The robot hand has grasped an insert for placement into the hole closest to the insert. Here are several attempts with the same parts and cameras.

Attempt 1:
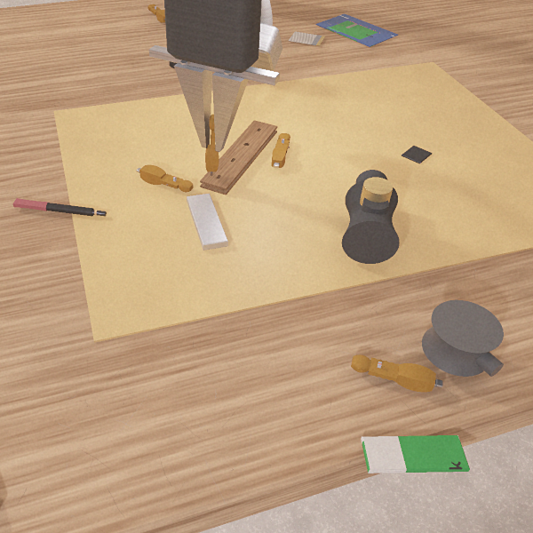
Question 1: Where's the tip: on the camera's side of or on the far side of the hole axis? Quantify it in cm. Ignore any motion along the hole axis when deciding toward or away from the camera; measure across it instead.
0.1 cm to the far side

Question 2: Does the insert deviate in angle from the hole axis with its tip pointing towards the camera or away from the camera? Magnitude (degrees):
0 degrees

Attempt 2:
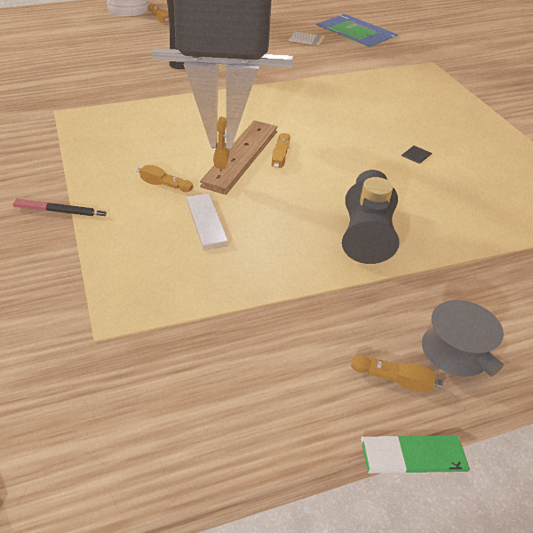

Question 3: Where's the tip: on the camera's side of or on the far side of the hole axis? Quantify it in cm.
0.1 cm to the far side

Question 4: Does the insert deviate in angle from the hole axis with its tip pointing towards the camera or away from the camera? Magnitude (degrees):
12 degrees away

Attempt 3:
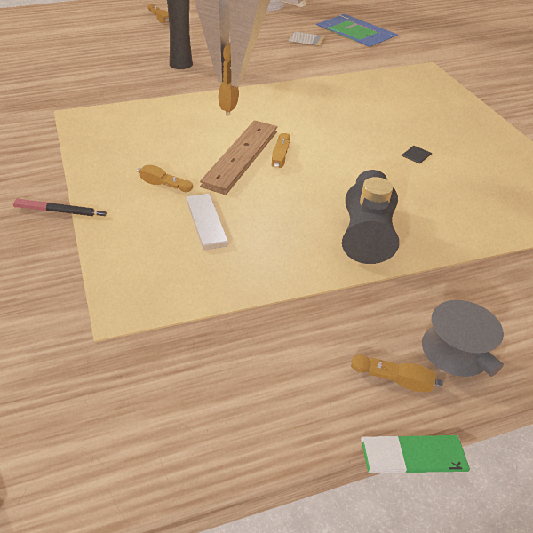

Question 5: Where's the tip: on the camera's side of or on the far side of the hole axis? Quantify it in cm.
0.4 cm to the camera's side

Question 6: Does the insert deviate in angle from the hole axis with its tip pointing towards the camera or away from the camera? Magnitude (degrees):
1 degree towards

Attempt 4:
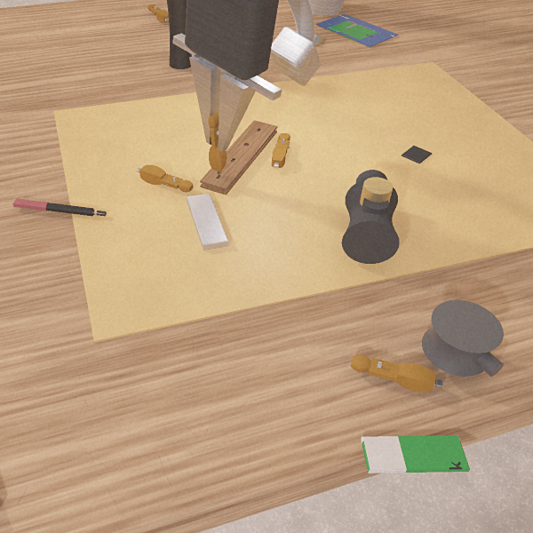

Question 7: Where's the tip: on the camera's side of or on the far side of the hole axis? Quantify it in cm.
0.1 cm to the far side

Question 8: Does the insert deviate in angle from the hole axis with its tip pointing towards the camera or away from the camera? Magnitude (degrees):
3 degrees towards

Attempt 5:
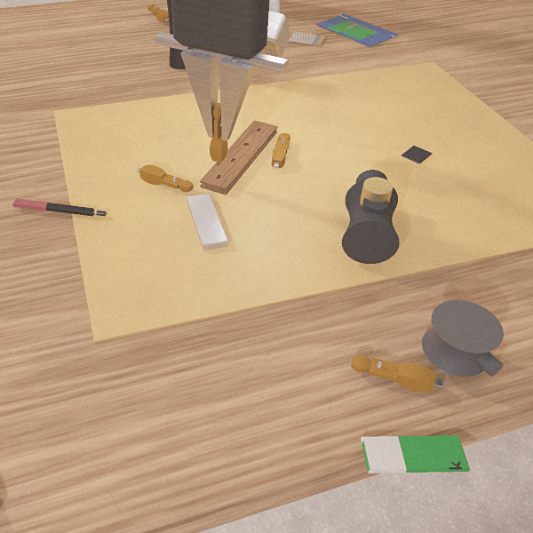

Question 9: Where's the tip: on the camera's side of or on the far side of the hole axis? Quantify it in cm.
0.0 cm

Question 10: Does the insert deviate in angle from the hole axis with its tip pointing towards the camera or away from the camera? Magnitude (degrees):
0 degrees
